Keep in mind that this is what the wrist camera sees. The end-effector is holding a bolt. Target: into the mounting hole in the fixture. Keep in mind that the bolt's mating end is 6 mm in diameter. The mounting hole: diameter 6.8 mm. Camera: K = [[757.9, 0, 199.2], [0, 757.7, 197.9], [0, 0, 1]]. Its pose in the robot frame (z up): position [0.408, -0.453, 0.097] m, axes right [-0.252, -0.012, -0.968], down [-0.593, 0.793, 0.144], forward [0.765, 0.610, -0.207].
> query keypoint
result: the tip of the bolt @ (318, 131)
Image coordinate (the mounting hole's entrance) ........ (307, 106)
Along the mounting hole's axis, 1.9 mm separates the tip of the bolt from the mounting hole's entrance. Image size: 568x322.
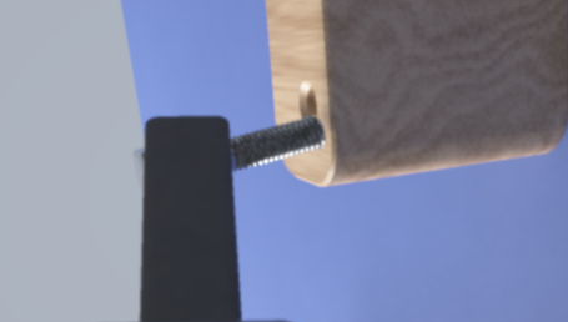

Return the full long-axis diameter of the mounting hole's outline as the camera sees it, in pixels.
37

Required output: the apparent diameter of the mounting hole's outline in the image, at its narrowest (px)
13

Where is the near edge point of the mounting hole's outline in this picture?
(314, 104)

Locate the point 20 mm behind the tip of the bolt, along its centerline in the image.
(209, 161)

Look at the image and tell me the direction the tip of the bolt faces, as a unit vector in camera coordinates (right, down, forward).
[0.94, -0.27, 0.20]

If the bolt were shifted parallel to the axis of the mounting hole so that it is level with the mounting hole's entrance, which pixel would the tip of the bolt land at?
(328, 129)

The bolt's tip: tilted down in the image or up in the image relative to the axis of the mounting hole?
Up

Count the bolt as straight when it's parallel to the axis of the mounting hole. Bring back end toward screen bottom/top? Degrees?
Toward screen top, 7°

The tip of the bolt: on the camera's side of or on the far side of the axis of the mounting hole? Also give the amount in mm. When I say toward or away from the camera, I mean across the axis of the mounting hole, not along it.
8.5 mm to the camera's side

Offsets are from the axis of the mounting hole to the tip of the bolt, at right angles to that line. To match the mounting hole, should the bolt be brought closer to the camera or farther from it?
Farther

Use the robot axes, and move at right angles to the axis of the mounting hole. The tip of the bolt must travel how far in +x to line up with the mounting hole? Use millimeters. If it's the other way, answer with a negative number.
9.7

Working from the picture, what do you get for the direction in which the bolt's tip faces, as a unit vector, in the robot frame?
[0.08, -0.10, -0.99]

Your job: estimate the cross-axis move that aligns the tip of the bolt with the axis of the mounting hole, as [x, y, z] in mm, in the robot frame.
[9.7, 0.9, 0.0]
